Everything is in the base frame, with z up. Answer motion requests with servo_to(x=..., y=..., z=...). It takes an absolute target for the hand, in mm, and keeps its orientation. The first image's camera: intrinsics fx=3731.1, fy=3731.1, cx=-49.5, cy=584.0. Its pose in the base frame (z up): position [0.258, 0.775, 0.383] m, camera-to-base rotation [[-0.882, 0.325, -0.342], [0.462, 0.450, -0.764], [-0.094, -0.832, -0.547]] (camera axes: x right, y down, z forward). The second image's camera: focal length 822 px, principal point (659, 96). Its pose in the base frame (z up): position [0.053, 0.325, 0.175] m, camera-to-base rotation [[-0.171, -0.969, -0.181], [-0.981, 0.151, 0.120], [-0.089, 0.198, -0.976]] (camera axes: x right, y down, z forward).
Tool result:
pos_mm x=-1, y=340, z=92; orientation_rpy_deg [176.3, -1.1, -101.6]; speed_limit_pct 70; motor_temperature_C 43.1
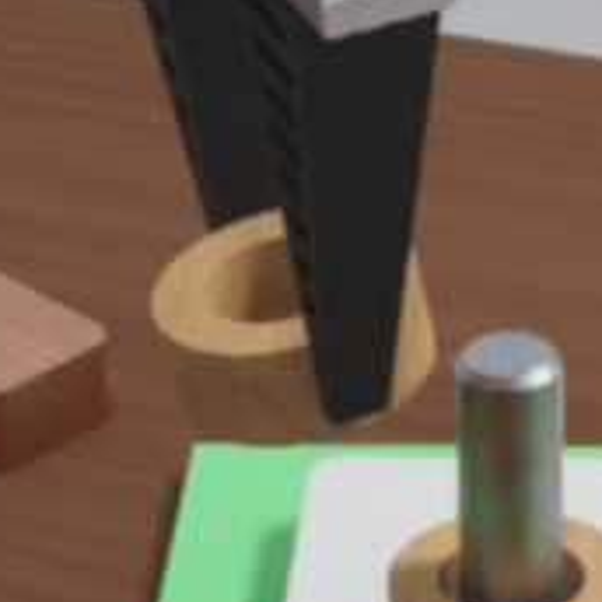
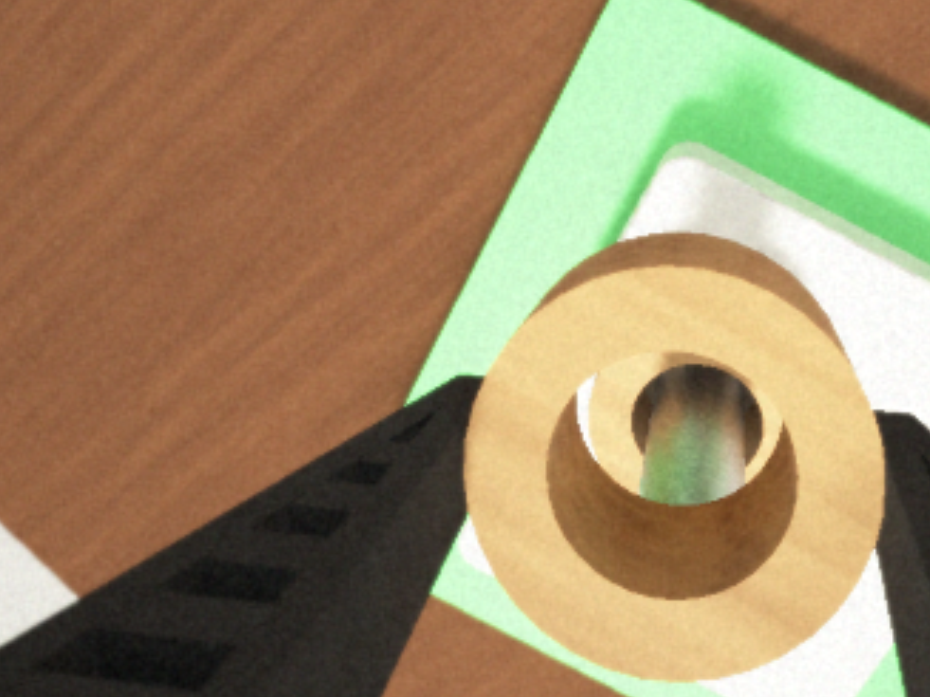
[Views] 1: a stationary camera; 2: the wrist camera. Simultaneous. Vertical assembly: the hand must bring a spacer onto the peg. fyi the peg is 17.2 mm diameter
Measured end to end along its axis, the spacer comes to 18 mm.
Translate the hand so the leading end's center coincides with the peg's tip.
servo_to(x=-35, y=346, z=86)
